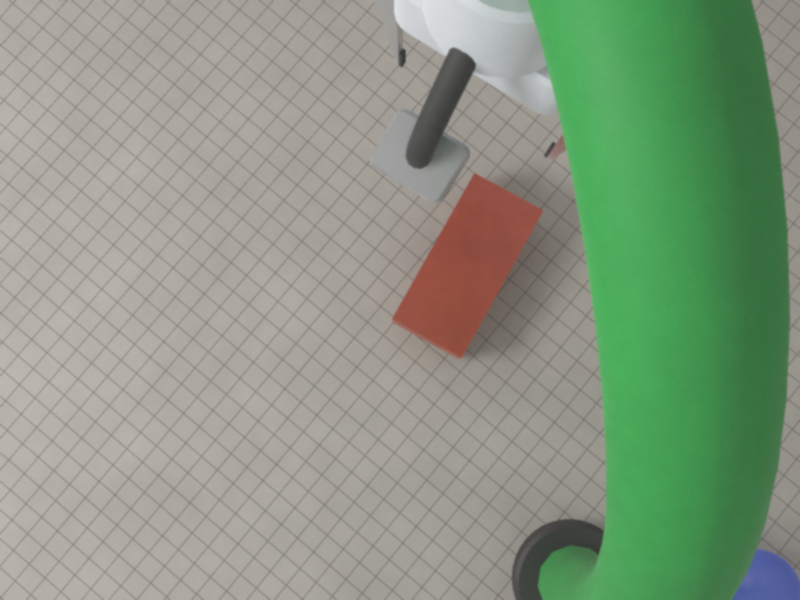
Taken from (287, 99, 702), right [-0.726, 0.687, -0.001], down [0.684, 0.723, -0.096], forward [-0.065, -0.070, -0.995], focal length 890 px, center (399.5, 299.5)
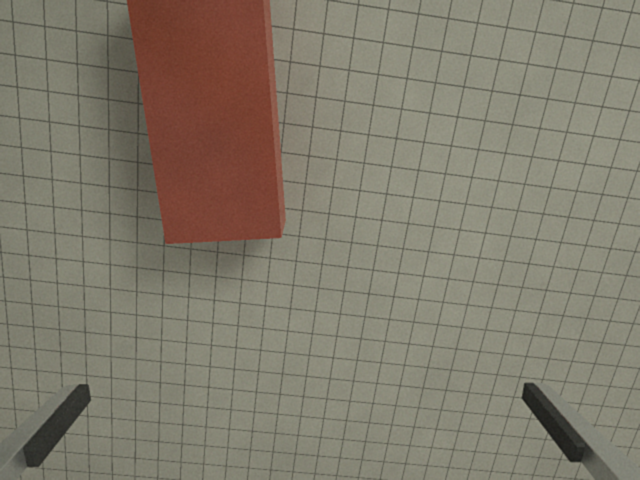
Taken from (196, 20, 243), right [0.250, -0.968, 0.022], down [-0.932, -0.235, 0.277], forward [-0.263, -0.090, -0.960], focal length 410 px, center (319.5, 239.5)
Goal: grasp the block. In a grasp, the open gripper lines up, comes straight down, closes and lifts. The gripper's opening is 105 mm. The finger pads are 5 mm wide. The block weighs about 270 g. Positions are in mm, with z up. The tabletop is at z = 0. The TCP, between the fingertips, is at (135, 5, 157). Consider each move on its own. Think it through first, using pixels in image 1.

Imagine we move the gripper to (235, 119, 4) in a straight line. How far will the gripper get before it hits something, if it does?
Path of the gripper's tip: (474, 108) to (466, 358)
Height above the table: 157 mm to 4 mm
After 183 mm, a finger hits the block at (410, 285).
Answer: About 183 mm

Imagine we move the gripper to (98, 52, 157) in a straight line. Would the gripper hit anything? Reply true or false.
Path of the gripper's tip: (474, 108) to (569, 121)
Height above the table: 157 mm to 157 mm
Nothing is in the way.
Answer: false

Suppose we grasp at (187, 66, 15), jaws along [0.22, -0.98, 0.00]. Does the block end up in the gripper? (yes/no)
Open fingertips: (410, 228) and (522, 303)
Their height above the table: 15 mm
Way in: clear.
The fingers overlap it by 24 mm from their tips.
Width at the pads: 59 mm
Once gripped, the pads press on it about 5° from head-on.
Weight: about 270 g
Center of mass: (466, 267), 3 mm horizontally from the middle of where it's gripped
The pads can hold that.
Answer: yes

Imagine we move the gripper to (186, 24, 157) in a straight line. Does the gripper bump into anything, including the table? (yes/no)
Path of the gripper's tip: (474, 108) to (436, 186)
Height above the table: 157 mm to 157 mm
Nothing is in the way.
Answer: no

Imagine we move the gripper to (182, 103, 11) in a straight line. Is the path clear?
Path of the gripper's tip: (474, 108) to (502, 296)
Height above the table: 157 mm to 11 mm
After 154 mm, a finger hits the block at (441, 231).
Answer: No.

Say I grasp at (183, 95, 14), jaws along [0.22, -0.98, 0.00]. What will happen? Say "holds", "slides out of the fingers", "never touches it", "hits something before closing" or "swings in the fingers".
Open fingertips: (438, 251) and (551, 326)
Their height above the table: 14 mm
Way in: a finger hits the block at (439, 242).
Answer: hits something before closing
